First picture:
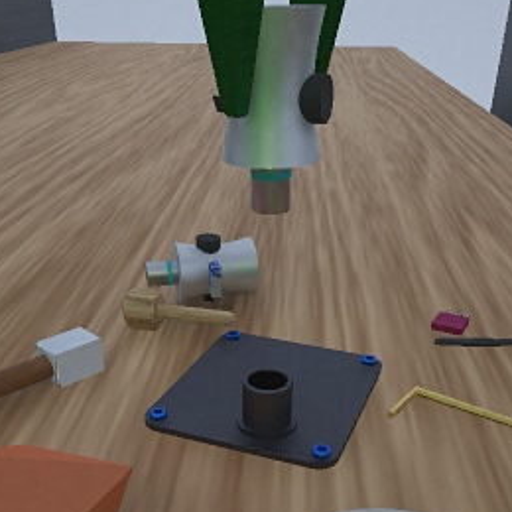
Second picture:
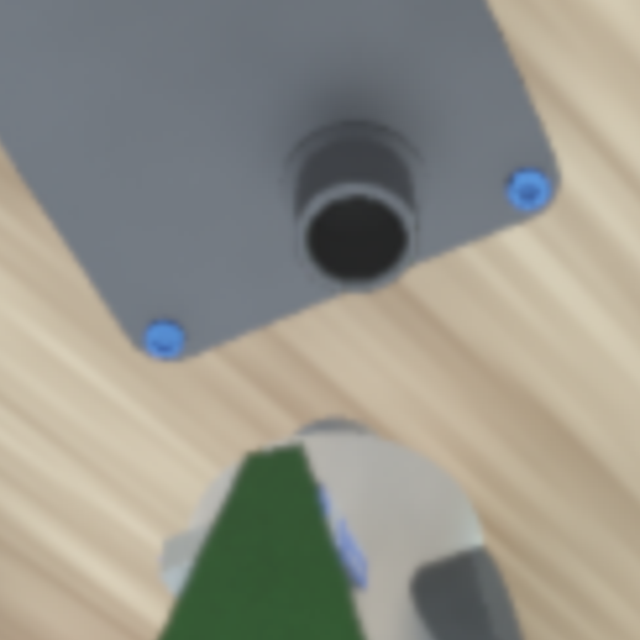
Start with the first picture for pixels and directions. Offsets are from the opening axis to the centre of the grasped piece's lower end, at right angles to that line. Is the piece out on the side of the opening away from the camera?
Yes
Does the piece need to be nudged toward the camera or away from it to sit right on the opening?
Toward it
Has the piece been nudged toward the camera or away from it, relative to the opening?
Away from it
